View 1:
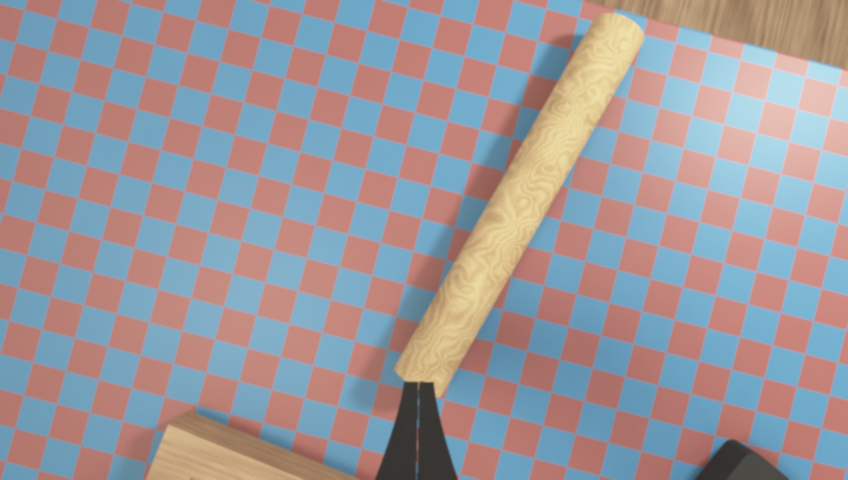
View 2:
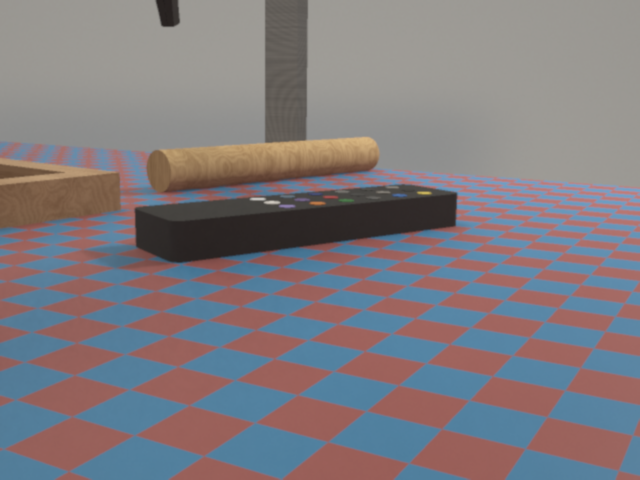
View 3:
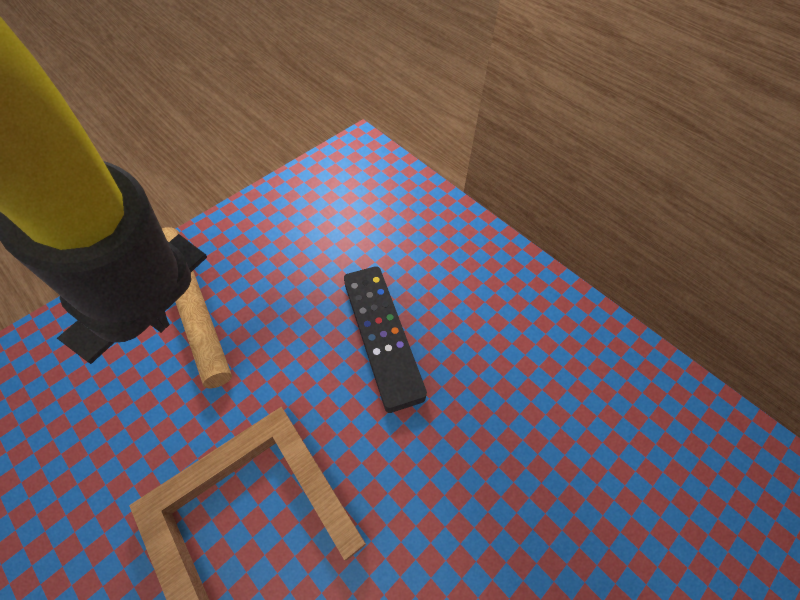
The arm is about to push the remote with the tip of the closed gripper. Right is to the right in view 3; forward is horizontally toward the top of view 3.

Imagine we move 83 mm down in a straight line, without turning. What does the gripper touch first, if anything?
The rod
